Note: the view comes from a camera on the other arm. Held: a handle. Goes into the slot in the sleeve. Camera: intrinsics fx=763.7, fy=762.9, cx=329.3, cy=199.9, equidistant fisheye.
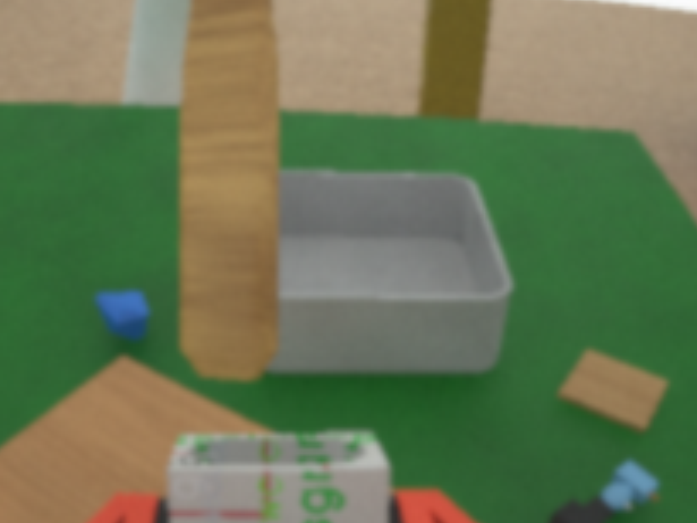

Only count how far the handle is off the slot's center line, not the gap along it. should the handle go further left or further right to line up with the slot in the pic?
further right
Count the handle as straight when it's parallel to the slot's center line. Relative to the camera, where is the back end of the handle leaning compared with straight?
Away from the camera
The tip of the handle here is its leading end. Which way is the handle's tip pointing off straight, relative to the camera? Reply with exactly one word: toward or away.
toward
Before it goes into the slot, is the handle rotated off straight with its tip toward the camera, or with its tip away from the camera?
It's rotated with its tip toward the camera.
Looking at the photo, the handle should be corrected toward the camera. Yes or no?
Yes
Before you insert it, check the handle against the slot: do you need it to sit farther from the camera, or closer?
Closer
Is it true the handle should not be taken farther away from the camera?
Yes
